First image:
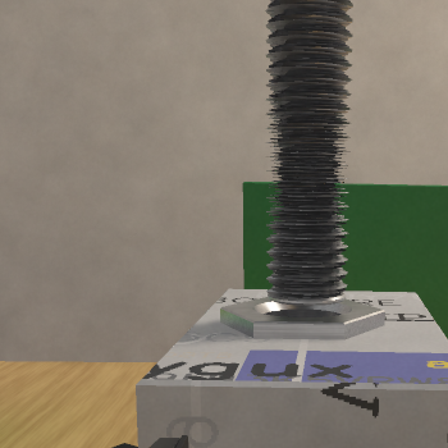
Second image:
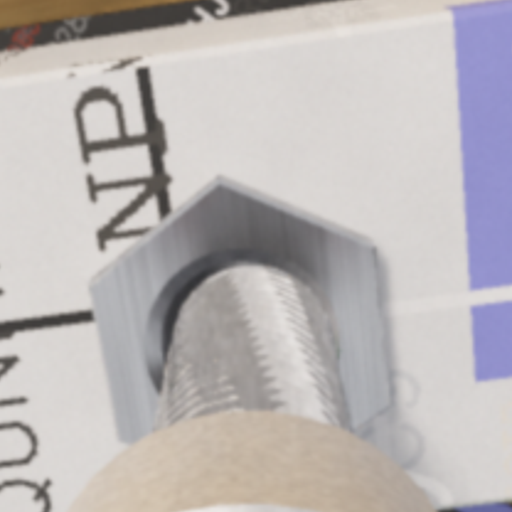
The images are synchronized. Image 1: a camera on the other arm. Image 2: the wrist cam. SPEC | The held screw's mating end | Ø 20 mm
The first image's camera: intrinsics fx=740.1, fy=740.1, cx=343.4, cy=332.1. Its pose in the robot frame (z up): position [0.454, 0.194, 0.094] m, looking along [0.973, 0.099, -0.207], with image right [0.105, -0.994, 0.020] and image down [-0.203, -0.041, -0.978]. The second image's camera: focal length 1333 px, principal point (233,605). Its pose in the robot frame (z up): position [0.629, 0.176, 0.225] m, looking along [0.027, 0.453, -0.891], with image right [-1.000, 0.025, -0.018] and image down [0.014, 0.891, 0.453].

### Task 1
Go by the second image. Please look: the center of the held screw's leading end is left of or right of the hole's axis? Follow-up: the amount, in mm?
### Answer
Right, 1.3 mm
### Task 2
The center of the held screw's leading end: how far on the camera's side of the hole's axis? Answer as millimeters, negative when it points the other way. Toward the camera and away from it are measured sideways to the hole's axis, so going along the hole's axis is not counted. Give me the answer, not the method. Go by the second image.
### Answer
1.3
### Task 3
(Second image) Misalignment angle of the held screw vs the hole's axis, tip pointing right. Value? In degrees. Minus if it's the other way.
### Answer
0
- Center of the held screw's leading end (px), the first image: (306,299)
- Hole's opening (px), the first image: (302,308)
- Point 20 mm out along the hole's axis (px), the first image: (303,226)
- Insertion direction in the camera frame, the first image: [-0.02, 0.98, 0.21]
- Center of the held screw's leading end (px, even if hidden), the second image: (252,343)
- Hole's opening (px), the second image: (242,347)
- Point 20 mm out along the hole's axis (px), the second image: (239,398)
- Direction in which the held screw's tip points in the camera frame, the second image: [0.01, -0.45, 0.89]
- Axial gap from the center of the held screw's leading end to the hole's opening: 2.6 mm
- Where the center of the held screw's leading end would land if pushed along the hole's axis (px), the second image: (252,337)
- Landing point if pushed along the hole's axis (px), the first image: (306,309)
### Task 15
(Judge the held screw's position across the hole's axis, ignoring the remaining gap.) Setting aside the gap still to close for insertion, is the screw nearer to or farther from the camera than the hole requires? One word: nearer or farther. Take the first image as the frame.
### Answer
nearer
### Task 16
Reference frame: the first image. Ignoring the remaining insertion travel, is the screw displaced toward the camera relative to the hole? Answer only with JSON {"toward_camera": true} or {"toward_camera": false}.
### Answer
{"toward_camera": true}
